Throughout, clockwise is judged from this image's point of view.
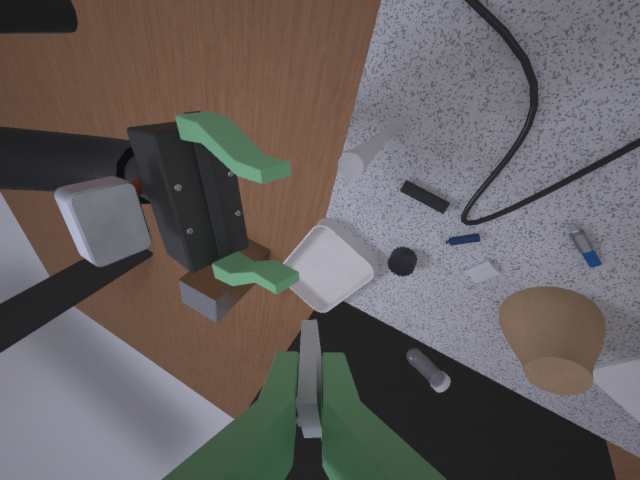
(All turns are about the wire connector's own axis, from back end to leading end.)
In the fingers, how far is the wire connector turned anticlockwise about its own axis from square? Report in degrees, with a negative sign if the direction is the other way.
6.4
